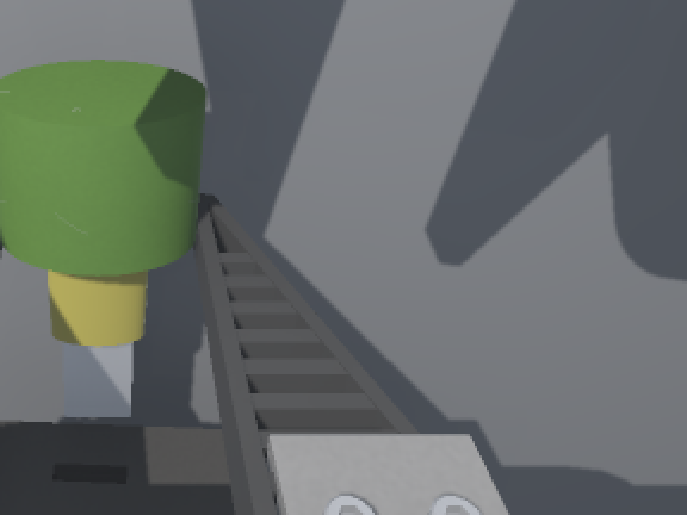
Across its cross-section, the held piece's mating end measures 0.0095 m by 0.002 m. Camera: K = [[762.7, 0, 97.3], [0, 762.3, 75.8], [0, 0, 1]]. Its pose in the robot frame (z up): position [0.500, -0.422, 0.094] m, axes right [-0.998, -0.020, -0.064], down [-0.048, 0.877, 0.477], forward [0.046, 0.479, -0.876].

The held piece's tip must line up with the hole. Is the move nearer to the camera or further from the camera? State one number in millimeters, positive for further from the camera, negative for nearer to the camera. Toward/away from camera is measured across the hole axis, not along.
-8.4
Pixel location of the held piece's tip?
x=97, y=412
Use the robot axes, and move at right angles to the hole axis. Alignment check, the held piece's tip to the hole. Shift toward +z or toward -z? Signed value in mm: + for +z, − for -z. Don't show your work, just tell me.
+8.5
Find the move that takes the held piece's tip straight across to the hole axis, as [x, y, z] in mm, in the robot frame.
[0.5, 0.0, 8.5]
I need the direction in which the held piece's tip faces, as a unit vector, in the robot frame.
[-0.02, 1.00, 0.02]
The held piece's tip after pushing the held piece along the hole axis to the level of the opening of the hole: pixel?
x=98, y=419
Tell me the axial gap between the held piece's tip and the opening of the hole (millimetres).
1.6 mm
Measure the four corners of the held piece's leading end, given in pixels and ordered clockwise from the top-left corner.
x=66, y=406, x=128, y=406, x=129, y=417, x=66, y=417
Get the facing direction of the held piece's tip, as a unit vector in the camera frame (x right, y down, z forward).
[0.00, 0.89, 0.46]
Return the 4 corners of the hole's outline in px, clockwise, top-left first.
x=54, y=463, x=127, y=466, x=126, y=483, x=52, y=480
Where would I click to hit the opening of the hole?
x=90, y=473
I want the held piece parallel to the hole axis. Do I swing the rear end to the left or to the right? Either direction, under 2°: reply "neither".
neither
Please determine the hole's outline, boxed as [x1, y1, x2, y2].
[52, 463, 127, 483]
